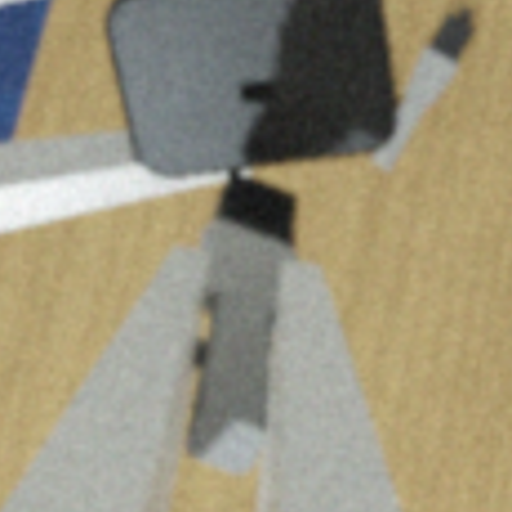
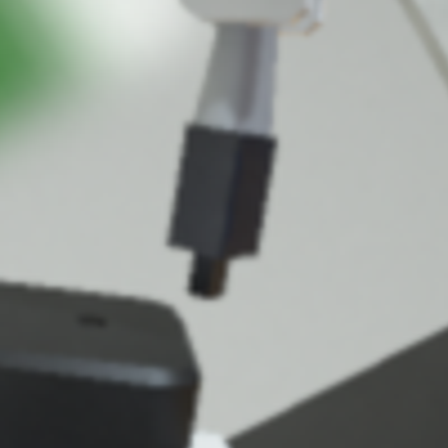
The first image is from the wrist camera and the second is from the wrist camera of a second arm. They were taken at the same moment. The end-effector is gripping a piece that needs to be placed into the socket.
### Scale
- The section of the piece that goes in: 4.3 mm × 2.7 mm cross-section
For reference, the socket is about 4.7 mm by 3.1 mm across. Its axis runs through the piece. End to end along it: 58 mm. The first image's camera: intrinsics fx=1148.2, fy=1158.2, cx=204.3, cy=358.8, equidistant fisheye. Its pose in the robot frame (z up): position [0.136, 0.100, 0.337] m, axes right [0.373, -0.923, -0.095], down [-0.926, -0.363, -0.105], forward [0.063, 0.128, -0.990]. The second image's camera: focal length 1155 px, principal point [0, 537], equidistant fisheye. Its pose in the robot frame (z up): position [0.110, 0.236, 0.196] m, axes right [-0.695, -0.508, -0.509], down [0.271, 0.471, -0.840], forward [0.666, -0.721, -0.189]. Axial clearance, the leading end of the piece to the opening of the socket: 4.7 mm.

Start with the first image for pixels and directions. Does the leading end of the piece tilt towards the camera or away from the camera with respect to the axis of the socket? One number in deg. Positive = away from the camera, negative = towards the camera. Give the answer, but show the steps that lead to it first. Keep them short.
If it were straight, the piece would be seen about 24° from end-on
It's seen about 25° from end-on
Its rear end leans 25 - 24 = 1° away from the camera, so its leading end points towards the camera
=> -1
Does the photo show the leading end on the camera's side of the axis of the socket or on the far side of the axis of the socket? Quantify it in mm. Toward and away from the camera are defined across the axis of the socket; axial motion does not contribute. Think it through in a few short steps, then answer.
The first image: leading end at [257, 187], socket at [257, 92]
The second image: leading end at [204, 297], socket at [91, 320]
Let g be the gap along the axis, d the offset away from the first image's camera, and s the offset to the right in the first image
s ≈ 2.7 mm
In the first image it looks 12.8 mm out along the axis: 0.33 g + 0.95 d - 0.02 s = 12.8
In the second image it looks 4.3 mm out along the axis: 0.98 g - 0.07 d + 0.2 s = 4.3
Solving: g = 4.7 mm, d = 11.9 mm
=> 11.9 mm to the far side
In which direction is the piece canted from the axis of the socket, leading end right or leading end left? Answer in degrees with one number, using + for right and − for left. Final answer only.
-1
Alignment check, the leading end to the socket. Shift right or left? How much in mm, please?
2.7 mm left
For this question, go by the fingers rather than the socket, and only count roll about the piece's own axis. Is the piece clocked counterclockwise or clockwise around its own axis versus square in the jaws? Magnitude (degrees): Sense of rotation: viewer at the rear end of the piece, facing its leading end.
Can't tell exactly from this view: probably between 36° clockwise and 2° clockwise. A closer look or another angle would help.
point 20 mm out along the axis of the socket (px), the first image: [245, 144]
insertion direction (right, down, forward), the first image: [0.12, -0.52, 0.84]
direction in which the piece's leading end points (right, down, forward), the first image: [0.09, -0.55, 0.83]
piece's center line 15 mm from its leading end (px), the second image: [227, 164]
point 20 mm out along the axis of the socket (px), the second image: [112, 145]
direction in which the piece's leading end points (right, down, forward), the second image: [-0.13, 0.91, 0.38]
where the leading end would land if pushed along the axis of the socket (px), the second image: [198, 338]
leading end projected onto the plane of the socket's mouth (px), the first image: [260, 174]
